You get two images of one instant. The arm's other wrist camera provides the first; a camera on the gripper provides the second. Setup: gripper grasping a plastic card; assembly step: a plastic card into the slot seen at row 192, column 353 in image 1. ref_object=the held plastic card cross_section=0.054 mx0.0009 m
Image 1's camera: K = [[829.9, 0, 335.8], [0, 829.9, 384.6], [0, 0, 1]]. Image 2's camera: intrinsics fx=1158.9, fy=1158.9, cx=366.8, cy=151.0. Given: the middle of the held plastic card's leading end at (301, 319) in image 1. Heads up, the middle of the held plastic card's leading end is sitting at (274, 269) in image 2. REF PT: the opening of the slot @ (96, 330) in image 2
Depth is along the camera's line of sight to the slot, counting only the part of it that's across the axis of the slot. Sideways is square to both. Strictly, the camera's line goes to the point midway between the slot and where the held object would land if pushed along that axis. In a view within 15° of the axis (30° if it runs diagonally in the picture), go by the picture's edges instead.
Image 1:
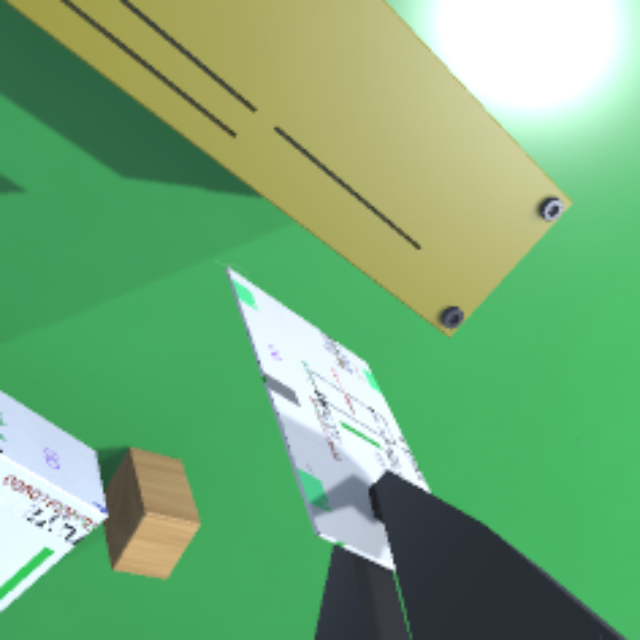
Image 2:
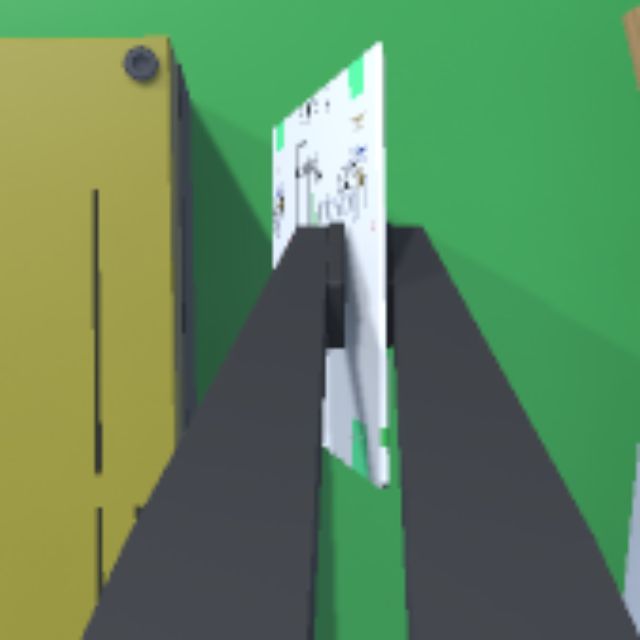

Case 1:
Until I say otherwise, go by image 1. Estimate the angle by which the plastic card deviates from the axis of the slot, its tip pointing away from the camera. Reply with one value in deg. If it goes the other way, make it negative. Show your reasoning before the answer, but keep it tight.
Tip at (301, 319)
50 mm back along its center line: (356, 448)
If it were straight, that would be at (369, 427)
The difference has a component of 9.3 px away from the camera
At about 3.3 px/mm, that's 9.3 / 3.3 = 2.8 mm
Its tail end leans asin(2.8 / 50) = 3° that way, so its tip points towards the camera
=> -3
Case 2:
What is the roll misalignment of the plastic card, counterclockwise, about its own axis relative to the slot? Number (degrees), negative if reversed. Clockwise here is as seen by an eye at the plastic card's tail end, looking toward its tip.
-1
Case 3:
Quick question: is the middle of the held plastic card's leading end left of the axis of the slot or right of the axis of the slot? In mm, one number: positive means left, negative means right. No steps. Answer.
+30.7
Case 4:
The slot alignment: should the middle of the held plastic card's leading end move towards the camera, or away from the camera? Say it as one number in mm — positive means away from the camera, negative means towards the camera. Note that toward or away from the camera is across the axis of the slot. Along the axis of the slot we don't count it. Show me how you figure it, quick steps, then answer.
Tip at (301, 319), slot at (353, 192)
Gap along the axis ≈ 3.1 mm
Pushed straight in, it lands at (297, 313)
Its miss has a component of 60.0 px away from the camera
Scale that way ≈ 3.28 px/mm
Offset = 60.0 / 3.28 = 18.3 mm
=> -18.3
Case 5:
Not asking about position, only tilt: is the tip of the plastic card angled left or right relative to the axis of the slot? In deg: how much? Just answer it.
6 deg right
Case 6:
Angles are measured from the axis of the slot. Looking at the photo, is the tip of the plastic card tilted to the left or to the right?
To the right.
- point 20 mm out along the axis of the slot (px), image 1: (383, 223)
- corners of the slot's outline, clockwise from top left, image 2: (92, 195), (98, 195), (101, 468), (95, 469)
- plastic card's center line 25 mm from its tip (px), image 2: (296, 267)
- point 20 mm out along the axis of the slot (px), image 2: (83, 339)
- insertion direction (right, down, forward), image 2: [-0.12, 0.08, 0.99]
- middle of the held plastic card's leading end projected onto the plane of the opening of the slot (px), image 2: (273, 268)
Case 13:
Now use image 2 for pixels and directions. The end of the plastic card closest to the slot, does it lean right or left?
It leans left.
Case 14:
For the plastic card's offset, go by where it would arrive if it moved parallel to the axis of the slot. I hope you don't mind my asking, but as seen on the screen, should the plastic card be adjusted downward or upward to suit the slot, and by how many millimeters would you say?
Downward, 11.8 mm
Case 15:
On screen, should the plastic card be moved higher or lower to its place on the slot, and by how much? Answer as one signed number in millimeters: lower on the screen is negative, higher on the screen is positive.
-11.8 mm
